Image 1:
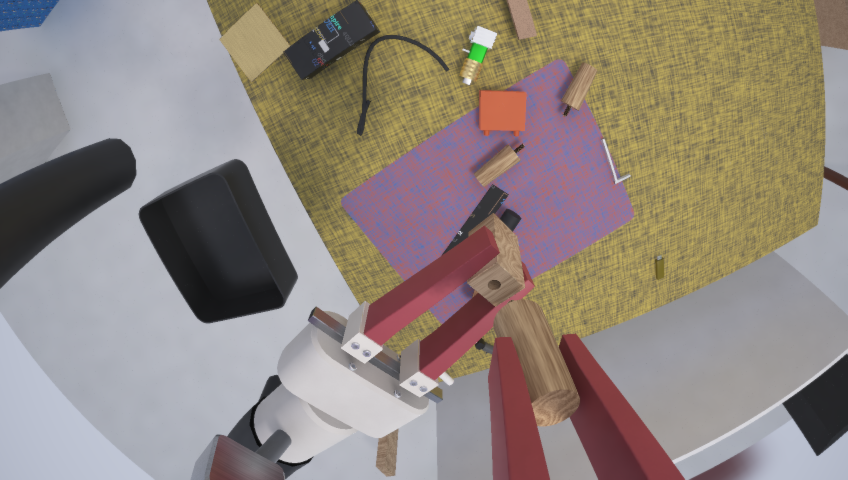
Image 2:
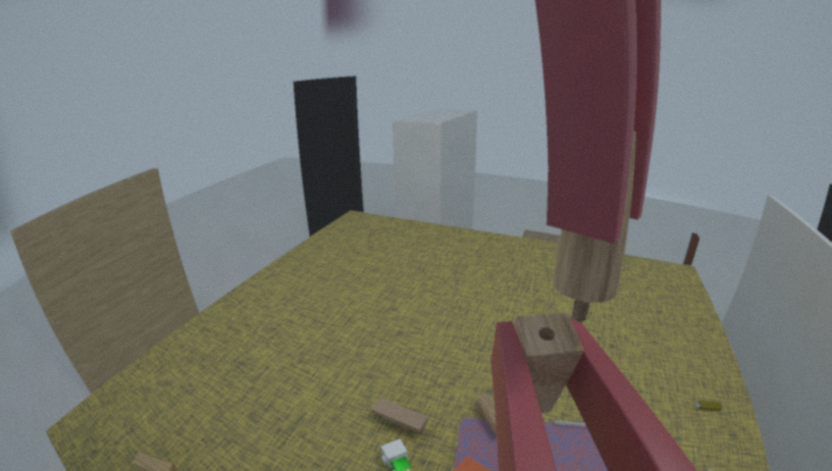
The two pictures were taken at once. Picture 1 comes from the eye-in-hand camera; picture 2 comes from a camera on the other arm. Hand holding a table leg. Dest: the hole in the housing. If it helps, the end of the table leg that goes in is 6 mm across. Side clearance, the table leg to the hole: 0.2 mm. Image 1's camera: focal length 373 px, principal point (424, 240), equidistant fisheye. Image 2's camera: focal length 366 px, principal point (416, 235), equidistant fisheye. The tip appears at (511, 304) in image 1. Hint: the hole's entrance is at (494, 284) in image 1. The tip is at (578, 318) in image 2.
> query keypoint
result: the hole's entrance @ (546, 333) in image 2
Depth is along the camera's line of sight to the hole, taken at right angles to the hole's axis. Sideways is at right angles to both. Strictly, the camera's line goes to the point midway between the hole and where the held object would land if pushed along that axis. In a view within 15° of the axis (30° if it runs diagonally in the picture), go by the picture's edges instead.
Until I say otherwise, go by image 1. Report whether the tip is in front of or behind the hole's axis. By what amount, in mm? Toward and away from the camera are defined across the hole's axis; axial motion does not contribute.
Behind, 9 mm
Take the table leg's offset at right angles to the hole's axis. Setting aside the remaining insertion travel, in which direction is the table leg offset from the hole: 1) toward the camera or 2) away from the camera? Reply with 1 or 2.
2
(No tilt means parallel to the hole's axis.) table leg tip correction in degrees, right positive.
10.1
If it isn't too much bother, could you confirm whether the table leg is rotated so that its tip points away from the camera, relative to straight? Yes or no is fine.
Yes
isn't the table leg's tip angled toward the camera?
no
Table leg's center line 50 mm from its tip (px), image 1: (540, 376)
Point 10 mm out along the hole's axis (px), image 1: (494, 298)
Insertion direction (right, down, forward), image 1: [0.12, -0.56, 0.82]
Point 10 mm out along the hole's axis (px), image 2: (553, 315)
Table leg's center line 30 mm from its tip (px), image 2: (592, 241)
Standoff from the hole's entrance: 6 mm
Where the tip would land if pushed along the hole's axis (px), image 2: (574, 328)
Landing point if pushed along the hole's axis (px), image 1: (511, 296)
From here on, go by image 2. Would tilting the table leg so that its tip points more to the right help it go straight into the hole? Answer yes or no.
no
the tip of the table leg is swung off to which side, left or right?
right
